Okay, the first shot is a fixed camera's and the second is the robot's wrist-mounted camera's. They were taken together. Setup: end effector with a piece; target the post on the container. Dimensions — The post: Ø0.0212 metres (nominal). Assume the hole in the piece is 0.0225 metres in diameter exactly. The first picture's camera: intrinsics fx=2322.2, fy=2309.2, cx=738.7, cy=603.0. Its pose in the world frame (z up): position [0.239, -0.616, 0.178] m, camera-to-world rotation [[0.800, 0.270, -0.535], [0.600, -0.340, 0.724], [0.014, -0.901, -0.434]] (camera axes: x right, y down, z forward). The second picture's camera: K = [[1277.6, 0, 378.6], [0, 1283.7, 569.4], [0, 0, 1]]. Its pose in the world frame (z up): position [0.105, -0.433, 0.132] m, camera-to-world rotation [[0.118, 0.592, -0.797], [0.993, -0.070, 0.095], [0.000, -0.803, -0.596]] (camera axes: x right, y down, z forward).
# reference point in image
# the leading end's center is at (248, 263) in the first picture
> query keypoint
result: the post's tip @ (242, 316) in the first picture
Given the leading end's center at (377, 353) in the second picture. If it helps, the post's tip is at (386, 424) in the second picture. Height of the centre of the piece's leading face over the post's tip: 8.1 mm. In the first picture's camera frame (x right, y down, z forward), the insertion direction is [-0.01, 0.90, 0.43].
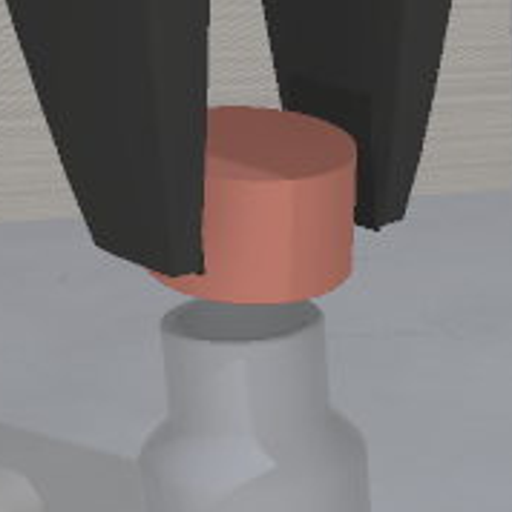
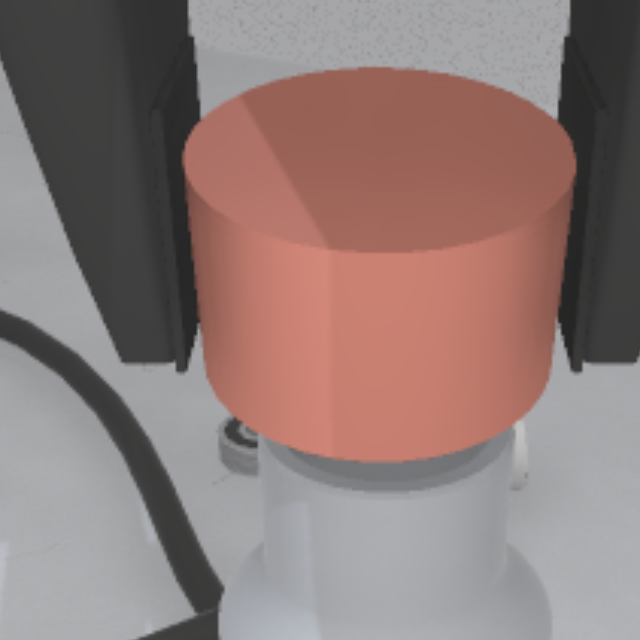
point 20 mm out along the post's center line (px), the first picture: (229, 167)
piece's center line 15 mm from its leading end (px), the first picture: (249, 152)
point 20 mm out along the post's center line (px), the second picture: (387, 184)
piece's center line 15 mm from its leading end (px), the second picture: (379, 169)
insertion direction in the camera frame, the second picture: [0.00, 0.80, 0.60]
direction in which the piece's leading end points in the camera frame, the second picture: [-0.01, 0.71, 0.70]
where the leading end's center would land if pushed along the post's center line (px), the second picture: (378, 446)
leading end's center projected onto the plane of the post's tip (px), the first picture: (253, 323)
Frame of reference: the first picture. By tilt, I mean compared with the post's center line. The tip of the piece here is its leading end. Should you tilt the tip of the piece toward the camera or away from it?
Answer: toward
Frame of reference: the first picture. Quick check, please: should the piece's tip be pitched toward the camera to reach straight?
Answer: Yes
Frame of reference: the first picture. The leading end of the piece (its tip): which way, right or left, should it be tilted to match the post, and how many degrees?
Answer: Right, 5°
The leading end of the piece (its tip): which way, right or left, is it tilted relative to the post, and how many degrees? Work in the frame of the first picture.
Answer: Left, 5°
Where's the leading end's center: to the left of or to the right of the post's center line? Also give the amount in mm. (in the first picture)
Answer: right, 1.4 mm
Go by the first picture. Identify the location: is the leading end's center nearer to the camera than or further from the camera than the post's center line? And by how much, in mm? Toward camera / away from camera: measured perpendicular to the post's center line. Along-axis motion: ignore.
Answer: nearer, 3.2 mm
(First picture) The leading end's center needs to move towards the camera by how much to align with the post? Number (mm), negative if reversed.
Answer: -3.2
